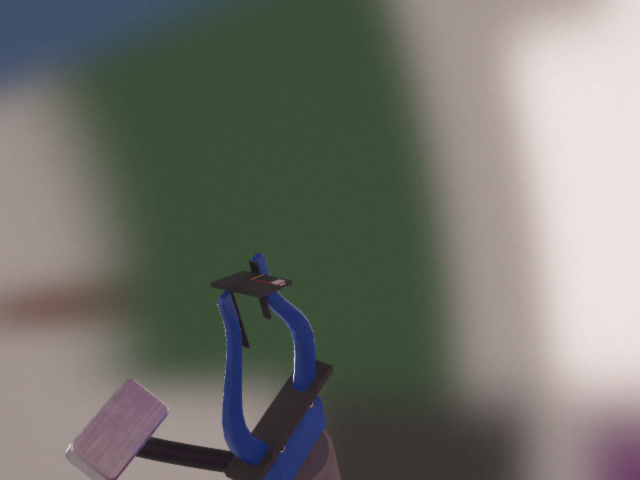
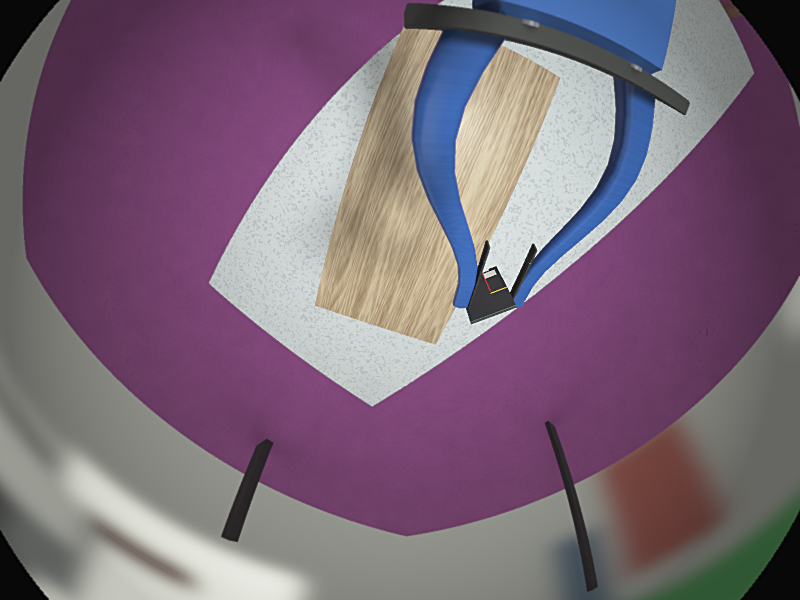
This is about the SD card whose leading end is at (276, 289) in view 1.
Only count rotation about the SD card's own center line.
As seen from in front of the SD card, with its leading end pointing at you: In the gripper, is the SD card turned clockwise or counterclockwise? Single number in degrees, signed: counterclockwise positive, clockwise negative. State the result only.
-26
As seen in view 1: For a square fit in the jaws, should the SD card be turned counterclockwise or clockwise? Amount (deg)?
Counterclockwise, 26 degrees
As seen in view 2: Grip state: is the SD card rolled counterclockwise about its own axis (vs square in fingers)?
Yes
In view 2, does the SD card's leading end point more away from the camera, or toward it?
Away
